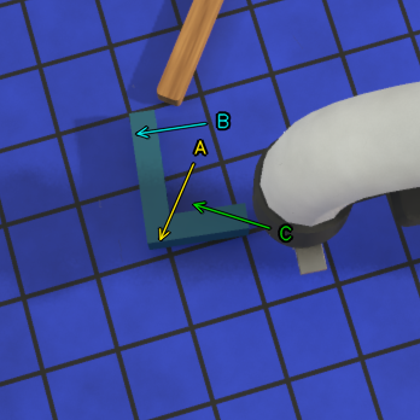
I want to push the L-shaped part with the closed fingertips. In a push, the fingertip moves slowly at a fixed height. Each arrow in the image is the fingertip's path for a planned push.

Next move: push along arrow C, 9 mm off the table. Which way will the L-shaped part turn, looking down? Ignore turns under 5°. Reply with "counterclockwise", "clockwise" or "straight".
straight
